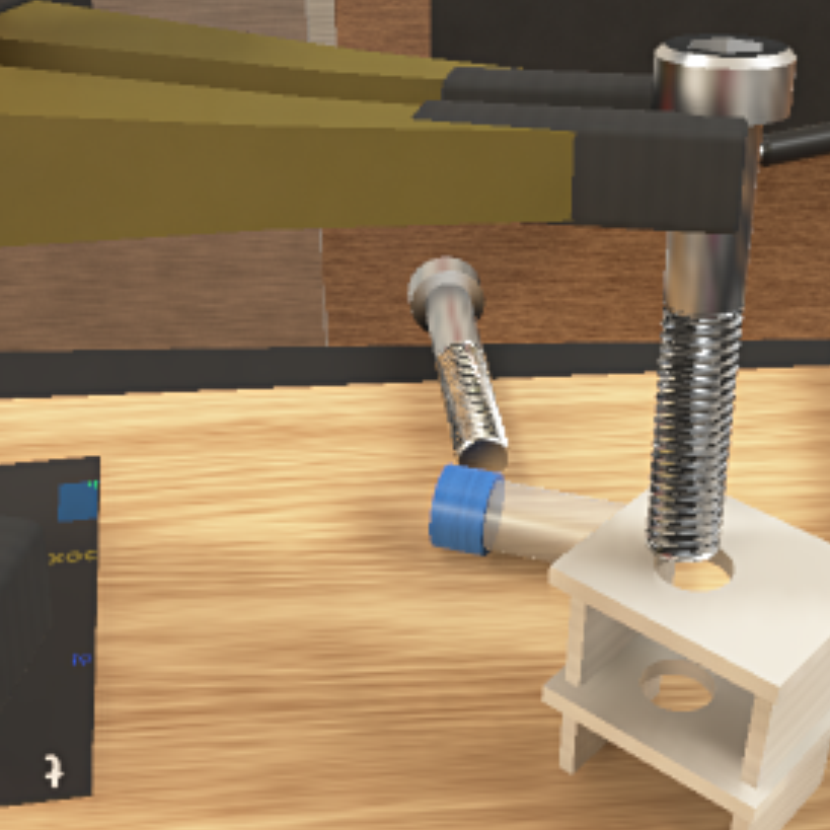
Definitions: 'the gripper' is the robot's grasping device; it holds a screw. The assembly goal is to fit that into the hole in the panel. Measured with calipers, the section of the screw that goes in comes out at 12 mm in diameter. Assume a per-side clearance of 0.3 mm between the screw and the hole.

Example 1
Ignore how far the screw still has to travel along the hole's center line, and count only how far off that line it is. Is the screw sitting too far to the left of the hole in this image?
Yes

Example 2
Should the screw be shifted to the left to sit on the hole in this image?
No

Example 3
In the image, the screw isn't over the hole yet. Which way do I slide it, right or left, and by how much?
Right, 2 mm

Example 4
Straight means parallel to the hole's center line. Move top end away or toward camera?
toward

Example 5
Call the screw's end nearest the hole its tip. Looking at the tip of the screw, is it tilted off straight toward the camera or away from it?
Toward

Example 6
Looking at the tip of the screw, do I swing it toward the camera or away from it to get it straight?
Away

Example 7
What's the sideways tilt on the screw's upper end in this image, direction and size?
Left, 2°

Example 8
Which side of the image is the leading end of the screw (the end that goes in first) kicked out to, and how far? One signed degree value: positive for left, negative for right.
-2°

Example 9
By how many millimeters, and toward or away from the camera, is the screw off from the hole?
2 mm away from the camera.

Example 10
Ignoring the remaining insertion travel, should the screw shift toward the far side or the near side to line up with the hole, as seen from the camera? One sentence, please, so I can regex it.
It should shift toward the near side.

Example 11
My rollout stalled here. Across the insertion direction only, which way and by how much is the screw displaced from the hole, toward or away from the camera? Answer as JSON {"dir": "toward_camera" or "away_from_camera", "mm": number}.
{"dir": "away_from_camera", "mm": 2}
